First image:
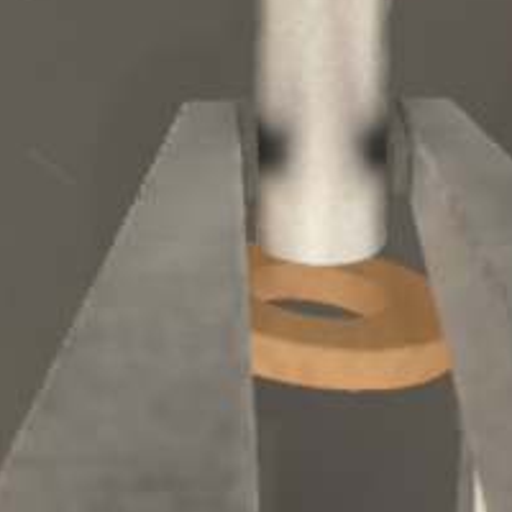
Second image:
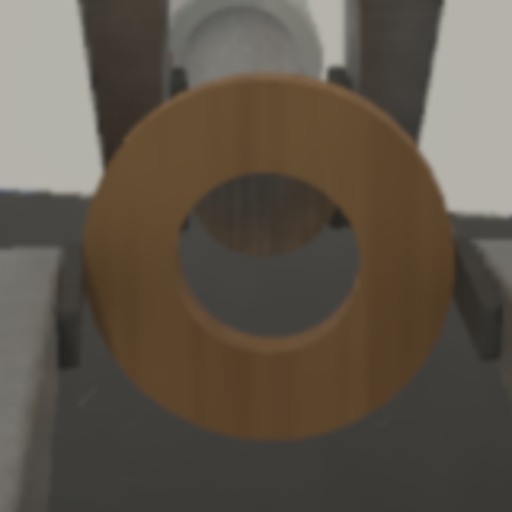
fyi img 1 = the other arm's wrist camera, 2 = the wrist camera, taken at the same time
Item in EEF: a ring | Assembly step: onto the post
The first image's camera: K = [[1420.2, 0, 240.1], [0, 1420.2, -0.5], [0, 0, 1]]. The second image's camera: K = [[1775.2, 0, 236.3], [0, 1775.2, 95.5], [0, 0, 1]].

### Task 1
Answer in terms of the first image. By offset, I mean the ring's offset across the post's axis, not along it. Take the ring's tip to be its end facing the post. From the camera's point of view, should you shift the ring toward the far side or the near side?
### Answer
The near side
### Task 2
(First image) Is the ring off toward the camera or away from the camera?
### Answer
away from the camera
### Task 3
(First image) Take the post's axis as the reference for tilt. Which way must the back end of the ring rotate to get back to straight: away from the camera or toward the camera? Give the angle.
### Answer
Away from the camera, 6°
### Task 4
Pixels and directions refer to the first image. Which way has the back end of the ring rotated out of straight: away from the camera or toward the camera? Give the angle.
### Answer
Toward the camera, 6°
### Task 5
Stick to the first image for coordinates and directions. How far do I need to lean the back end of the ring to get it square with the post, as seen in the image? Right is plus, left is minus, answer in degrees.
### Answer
7°
